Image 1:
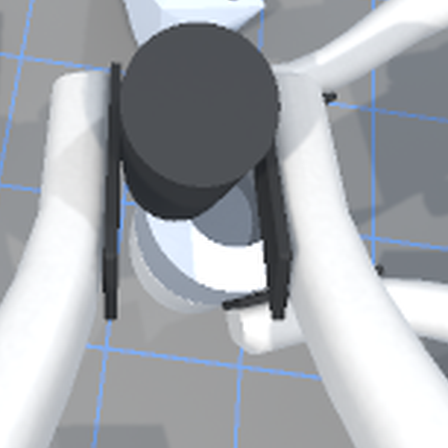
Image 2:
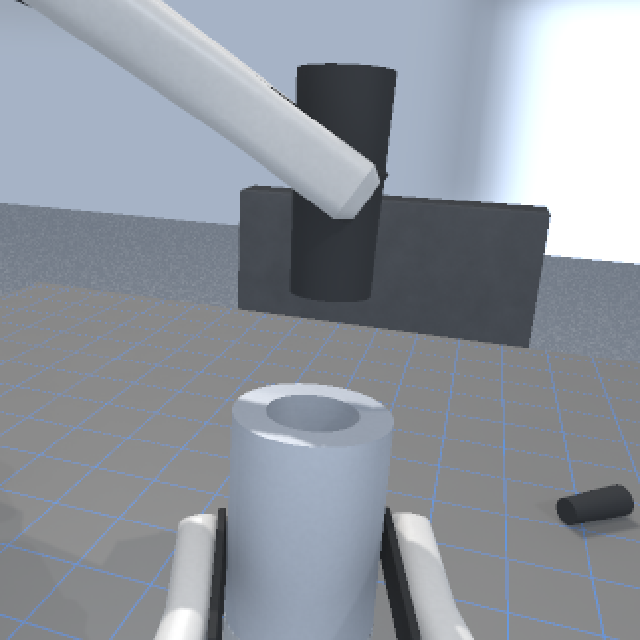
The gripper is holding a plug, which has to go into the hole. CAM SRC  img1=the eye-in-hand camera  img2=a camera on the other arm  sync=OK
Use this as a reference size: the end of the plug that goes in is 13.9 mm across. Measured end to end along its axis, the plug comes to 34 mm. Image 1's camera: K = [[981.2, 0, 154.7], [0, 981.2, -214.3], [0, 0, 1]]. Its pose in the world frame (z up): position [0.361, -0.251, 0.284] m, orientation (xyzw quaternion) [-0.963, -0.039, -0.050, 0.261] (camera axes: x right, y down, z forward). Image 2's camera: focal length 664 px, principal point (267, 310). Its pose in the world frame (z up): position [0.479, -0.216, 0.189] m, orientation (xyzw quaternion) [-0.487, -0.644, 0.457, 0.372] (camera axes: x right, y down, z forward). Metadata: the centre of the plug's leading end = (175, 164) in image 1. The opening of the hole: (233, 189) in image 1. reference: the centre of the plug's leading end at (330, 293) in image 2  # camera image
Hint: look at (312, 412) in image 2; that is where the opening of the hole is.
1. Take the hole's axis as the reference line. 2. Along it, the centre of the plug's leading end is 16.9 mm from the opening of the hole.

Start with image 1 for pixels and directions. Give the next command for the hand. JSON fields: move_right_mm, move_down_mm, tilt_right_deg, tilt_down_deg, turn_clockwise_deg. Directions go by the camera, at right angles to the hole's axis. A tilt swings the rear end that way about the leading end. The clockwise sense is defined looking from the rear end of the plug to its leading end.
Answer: {"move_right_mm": 9.1, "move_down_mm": 0.4, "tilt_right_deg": 0, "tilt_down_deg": 0, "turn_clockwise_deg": 0}
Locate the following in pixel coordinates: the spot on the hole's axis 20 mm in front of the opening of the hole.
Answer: (253, 164)
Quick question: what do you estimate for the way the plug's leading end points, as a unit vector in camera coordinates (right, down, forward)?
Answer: [-0.05, 0.50, 0.86]
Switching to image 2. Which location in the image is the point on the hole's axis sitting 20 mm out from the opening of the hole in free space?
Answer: (321, 284)
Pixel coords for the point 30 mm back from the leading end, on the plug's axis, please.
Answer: (344, 97)
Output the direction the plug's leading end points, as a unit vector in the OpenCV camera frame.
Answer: [-0.05, 0.97, 0.24]
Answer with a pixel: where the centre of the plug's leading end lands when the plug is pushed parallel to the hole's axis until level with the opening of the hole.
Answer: (322, 391)
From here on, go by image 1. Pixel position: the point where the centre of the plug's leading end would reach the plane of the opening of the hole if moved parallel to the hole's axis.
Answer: (167, 185)
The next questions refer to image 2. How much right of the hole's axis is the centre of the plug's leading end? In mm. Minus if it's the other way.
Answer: 1.3
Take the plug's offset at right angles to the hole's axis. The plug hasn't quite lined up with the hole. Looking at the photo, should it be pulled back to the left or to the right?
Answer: It should be pulled back to the left.
